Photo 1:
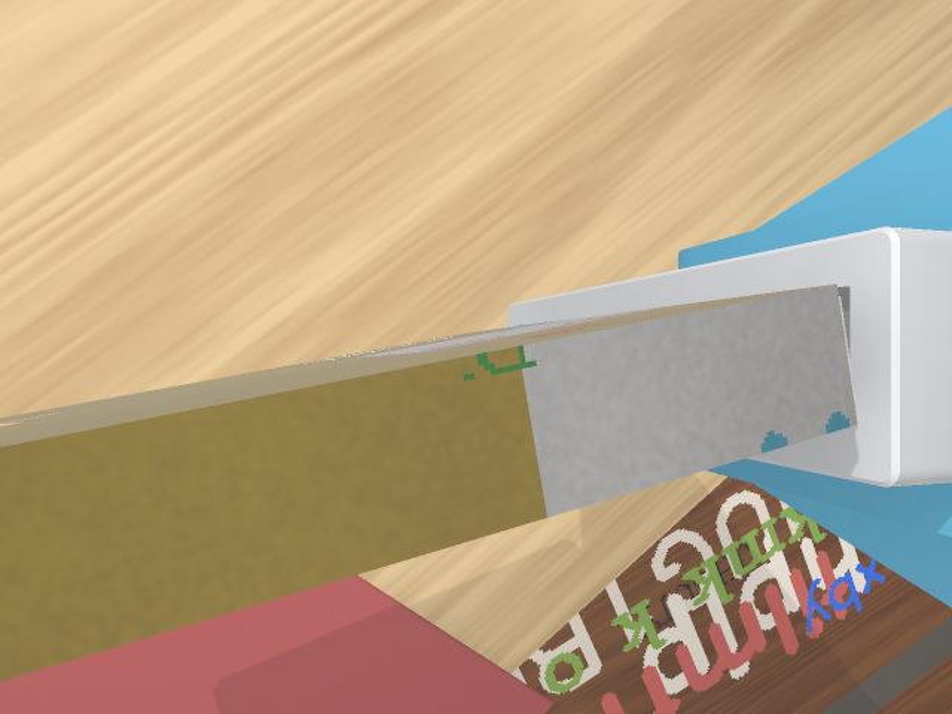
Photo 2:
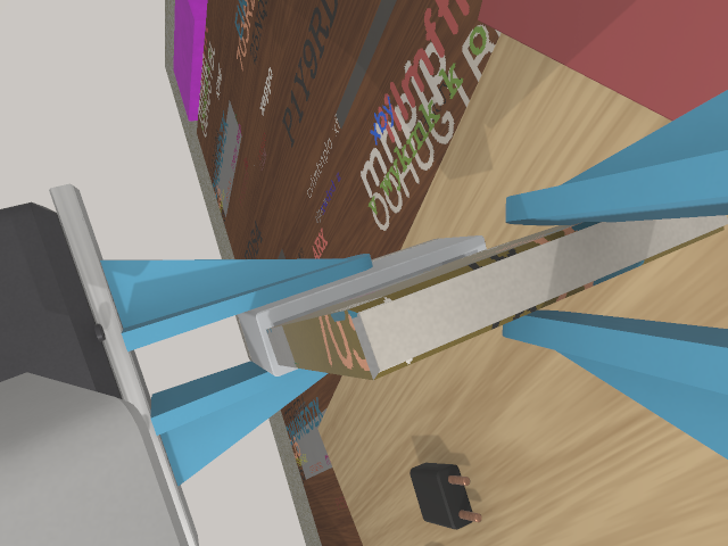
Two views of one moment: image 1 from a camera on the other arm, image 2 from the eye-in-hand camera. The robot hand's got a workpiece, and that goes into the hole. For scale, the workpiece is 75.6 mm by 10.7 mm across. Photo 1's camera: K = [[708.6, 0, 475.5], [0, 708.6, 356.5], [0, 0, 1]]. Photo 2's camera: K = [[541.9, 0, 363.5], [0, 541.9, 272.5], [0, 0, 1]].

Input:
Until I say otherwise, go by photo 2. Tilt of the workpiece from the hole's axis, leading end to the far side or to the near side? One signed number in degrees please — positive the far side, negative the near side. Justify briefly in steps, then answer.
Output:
Leading end at (387, 303)
50 mm back along its center line: (466, 285)
If it were straight, that would be at (492, 318)
The difference has a component of 26.3 px to the near side
At about 3.59 px/mm, that's 26.3 / 3.59 = 7.3 mm
Its back end leans asin(7.3 / 50) = 8° that way, so its leading end points to the far side
Final answer: 8
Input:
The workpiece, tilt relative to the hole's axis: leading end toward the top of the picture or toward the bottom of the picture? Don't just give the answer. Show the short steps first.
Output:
Leading end at (387, 303)
50 mm back along its center line: (466, 285)
If it were straight, that would be at (492, 318)
The difference has a component of 28.8 px toward the top of the picture
At about 4.46 px/mm, that's 28.8 / 4.46 = 6.5 mm
Its back end leans asin(6.5 / 50) = 7° that way, so its leading end points toward the bottom of the picture
Final answer: down
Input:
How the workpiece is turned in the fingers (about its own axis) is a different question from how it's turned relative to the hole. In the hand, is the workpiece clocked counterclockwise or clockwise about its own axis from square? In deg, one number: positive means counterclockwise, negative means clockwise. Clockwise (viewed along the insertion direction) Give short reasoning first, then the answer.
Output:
Across its leading end, its midline runs from (382, 290) to (391, 316)
Square in the fingers, that would run from (386, 289) to (387, 317)
So it's rolled about 19° counterclockwise
Final answer: 19
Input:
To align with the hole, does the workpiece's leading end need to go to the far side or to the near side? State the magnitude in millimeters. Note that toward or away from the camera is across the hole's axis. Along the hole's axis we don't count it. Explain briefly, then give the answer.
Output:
Photo 2: leading end at (387, 303), hole at (389, 299)
Photo 1: leading end at (595, 358), hole at (617, 356)
Let g be the gap along the axis, d the offset away from photo 2's camera, and s the offset downward in photo 2
s ≈ 1.3 mm
In photo 2 it looks -0.5 mm out along the axis: 0.48 g + 0.88 d - 0.01 s = -0.5
In photo 1 it looks 2.7 mm out along the axis: 0.88 g + 0.43 d - 0.2 s = 2.7
Solving: g = 5.0 mm, d = -3.3 mm
Final answer: far side, 3.3 mm
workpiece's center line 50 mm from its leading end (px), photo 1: (165, 449)
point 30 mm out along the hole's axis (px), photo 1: (391, 356)
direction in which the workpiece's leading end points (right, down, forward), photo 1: [0.91, -0.18, 0.37]
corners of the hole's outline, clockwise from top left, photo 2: (273, 322), (477, 249), (484, 280), (284, 359)
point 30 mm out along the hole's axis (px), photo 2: (442, 306)
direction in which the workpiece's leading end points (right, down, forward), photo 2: [-0.32, 0.13, 0.94]
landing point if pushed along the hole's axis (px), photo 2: (379, 302)
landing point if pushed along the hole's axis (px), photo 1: (630, 358)
